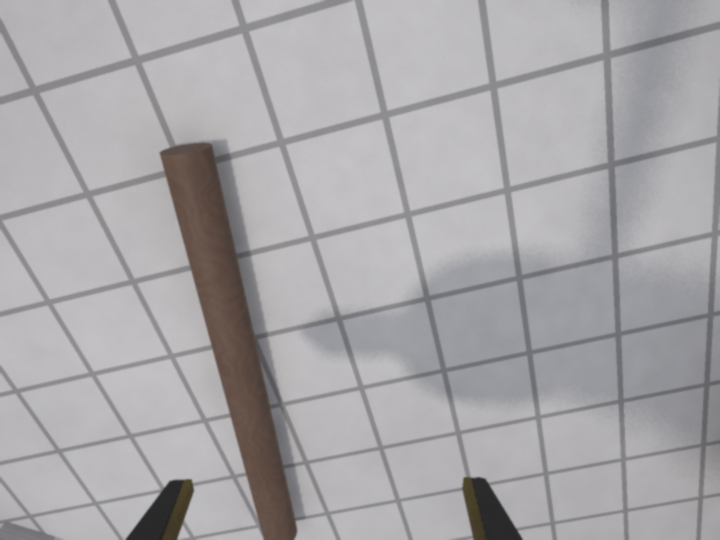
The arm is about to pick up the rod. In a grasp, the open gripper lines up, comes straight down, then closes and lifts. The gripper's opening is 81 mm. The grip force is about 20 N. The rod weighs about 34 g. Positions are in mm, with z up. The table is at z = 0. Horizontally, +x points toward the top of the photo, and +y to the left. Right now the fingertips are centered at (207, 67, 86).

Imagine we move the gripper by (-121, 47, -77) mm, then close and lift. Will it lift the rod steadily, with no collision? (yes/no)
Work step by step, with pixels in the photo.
Open fingertips: (181, 525) and (330, 524)
Their height above the table: 8 mm
Way in: clear.
The fingers overlap it by 10 mm from their tips.
Width at the pads: 18 mm
Once gripped, the pads press on it head-on.
Weight: about 34 g
Center of mass: (242, 379), 100 mm horizontally from the middle of where it's gripped
The pads can hold that.
Answer: yes
